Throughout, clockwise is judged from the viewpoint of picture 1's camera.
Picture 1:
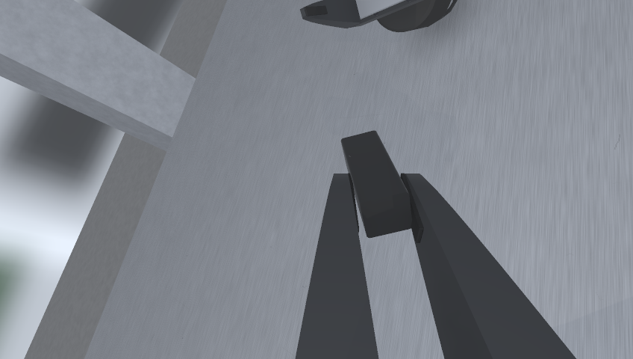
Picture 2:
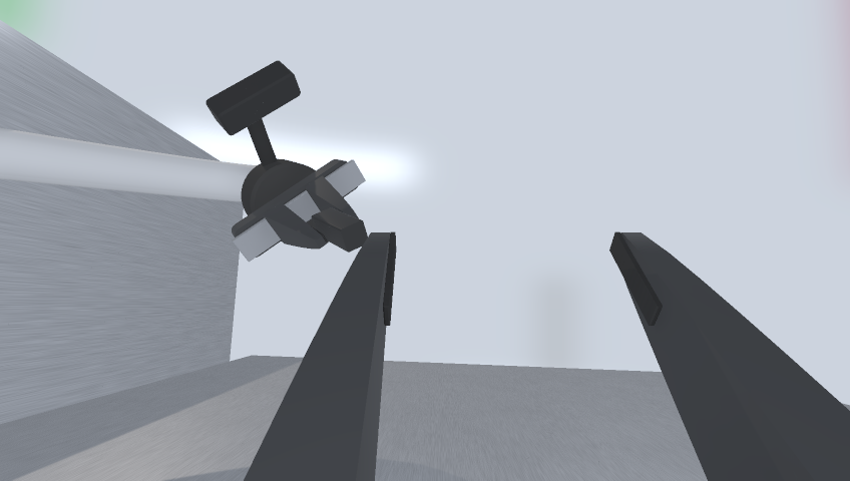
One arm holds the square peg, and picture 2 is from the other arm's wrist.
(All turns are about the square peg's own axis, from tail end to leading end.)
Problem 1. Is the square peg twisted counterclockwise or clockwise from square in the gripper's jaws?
counterclockwise
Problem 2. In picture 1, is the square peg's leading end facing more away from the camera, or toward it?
away
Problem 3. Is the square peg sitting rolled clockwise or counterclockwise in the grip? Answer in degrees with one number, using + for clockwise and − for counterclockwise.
-14
